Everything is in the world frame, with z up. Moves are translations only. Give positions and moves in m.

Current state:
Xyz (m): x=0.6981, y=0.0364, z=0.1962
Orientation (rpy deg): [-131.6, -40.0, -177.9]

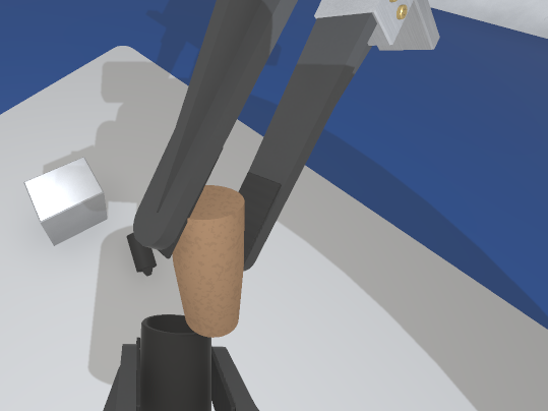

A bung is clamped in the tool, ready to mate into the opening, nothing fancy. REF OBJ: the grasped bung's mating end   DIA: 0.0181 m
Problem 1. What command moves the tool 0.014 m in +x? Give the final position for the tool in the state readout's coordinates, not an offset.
x=0.7121, y=0.0364, z=0.1962
